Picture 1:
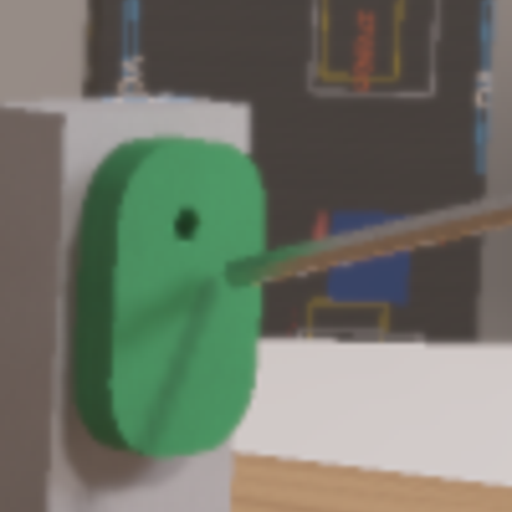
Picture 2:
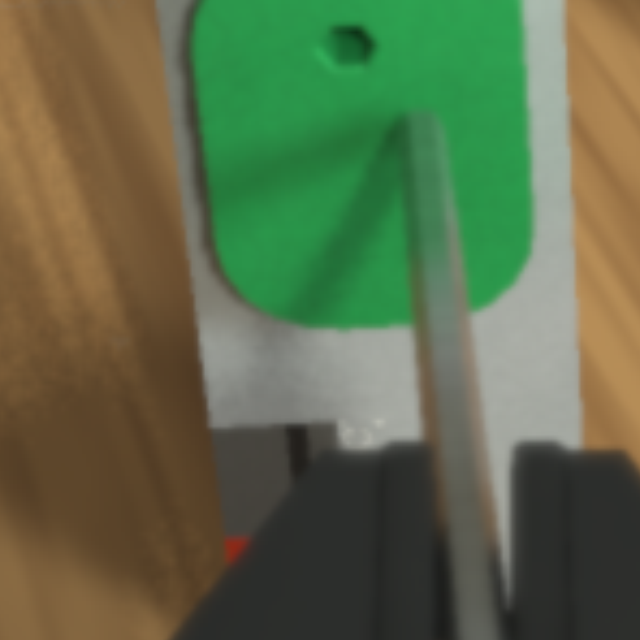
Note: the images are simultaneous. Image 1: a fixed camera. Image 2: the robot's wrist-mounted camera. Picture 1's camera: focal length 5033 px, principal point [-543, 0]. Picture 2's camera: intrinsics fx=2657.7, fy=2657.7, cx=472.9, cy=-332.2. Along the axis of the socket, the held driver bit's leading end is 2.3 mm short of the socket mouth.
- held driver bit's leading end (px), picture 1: [232, 275]
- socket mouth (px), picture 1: [187, 225]
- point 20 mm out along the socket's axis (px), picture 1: [342, 248]
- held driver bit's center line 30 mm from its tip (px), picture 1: [474, 217]
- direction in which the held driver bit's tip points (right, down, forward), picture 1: [-0.65, 0.22, 0.73]
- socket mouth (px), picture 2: [347, 48]
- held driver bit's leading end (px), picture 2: [420, 129]
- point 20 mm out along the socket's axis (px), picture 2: [339, 257]
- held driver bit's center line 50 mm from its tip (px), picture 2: [462, 517]
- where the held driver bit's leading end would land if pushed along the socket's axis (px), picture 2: [420, 107]
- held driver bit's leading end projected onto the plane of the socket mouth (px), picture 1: [214, 272]
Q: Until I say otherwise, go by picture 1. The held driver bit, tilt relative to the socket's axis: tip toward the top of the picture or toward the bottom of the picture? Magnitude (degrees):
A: down, 17.4 degrees
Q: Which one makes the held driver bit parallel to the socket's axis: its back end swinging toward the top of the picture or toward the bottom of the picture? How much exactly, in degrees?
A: down, 17.4 degrees
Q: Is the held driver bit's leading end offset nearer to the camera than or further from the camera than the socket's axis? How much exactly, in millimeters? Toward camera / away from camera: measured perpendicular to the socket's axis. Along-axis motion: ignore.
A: further, 5 mm
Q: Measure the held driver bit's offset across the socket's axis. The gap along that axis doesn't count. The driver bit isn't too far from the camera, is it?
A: Yes, it is.
